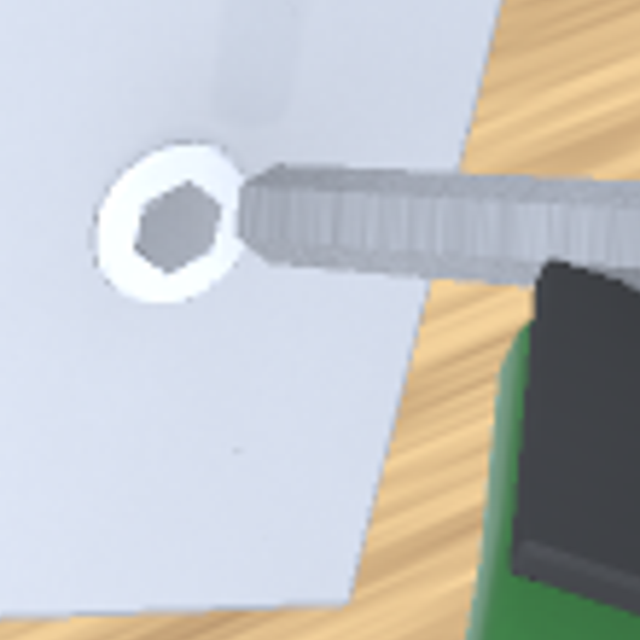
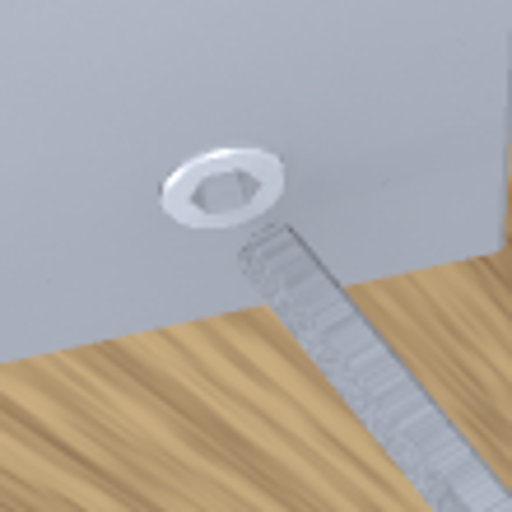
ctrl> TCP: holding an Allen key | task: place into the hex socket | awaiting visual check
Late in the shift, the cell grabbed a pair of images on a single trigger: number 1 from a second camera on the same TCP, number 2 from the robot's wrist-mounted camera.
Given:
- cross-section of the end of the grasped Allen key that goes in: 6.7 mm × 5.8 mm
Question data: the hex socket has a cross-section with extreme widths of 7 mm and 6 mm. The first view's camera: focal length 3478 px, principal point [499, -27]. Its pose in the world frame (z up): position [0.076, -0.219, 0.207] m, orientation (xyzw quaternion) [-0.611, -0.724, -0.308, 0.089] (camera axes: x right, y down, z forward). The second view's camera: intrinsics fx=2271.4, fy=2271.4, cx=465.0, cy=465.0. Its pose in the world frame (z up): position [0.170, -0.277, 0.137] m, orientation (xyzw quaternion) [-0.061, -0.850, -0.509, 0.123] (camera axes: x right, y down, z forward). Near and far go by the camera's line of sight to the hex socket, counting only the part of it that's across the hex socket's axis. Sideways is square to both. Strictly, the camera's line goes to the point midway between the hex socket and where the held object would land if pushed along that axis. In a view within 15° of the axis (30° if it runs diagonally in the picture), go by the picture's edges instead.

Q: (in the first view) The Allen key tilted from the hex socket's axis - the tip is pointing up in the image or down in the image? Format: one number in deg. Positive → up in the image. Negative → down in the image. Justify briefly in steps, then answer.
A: Tip at [270, 213]
30 mm back along its center line: [538, 232]
If it were straight, that would be at [496, 408]
The difference has a component of 159.4 px up in the image
At about 16.65 px/mm, that's 159.4 / 16.65 = 9.6 mm
Its tail end leans asin(9.6 / 30) = 19° that way, so its tip points down in the image
Answer: -19
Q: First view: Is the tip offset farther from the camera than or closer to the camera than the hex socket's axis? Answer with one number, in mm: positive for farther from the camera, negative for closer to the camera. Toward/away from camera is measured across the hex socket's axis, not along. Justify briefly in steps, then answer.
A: The first view: tip at [270, 213], hex socket at [178, 227]
The second view: tip at [263, 244], hex socket at [225, 192]
Let g be the gap along the axis, d the offset away from the first view's camera, and s the offset downward in the first view
s ≈ -4.8 mm
In the first view it looks 3.9 mm out along the axis: 0.59 g + 0.81 d + 0.01 s = 3.9
In the second view it looks 5.6 mm out along the axis: 0.82 g + 0.45 d - 0.36 s = 5.6
Solving: g = 3.4 mm, d = 2.4 mm
Answer: 2.4
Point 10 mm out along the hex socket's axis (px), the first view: [244, 288]
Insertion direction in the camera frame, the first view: [-0.51, -0.34, 0.79]
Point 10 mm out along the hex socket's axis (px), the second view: [250, 281]
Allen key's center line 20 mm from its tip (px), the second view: [390, 400]
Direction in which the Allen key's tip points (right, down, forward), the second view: [-0.60, -0.73, 0.33]
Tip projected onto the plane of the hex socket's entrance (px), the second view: [255, 216]
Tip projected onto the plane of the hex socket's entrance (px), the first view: [248, 194]
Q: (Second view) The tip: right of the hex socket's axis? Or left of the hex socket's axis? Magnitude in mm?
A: 2.1 mm right
